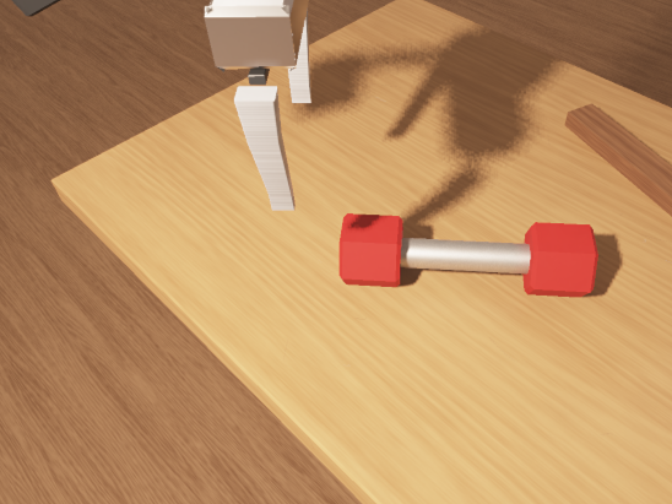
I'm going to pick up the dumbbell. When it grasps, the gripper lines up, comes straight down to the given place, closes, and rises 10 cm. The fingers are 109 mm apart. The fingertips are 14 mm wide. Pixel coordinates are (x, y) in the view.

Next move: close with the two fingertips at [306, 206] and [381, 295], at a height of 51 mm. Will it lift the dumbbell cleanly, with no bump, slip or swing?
No.
